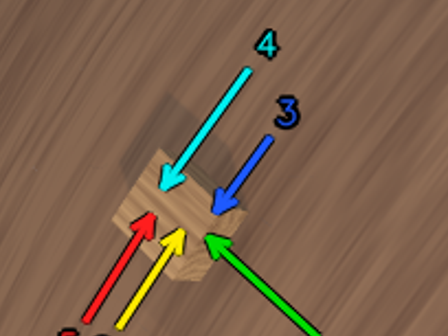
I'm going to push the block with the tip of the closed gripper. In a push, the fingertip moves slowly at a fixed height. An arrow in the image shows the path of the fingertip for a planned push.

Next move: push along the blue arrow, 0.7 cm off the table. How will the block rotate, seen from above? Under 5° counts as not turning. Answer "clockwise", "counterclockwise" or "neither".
clockwise

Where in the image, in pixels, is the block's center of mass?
[179, 215]
